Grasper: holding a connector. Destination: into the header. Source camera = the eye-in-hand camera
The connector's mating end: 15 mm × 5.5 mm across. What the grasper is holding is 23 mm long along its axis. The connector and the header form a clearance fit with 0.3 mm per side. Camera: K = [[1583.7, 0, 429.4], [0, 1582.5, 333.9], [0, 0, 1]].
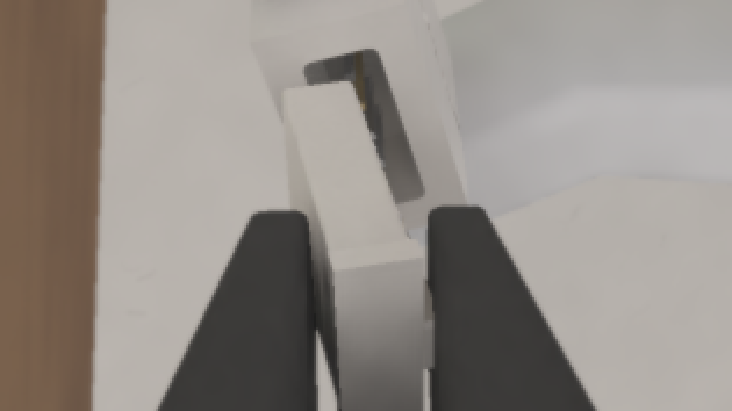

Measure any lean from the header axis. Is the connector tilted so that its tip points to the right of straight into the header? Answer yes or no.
no
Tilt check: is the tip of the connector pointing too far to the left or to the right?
left
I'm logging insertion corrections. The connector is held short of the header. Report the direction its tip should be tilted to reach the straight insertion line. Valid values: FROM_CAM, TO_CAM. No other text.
TO_CAM
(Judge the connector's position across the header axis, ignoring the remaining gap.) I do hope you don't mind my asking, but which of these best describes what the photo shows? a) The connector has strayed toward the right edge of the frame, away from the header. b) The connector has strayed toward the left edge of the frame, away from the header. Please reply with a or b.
b
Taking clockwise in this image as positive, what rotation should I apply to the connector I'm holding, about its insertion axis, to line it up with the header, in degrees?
-14°
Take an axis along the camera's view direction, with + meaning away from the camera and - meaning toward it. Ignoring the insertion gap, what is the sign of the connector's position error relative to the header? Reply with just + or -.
+
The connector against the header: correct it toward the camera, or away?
toward the camera
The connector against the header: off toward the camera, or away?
away
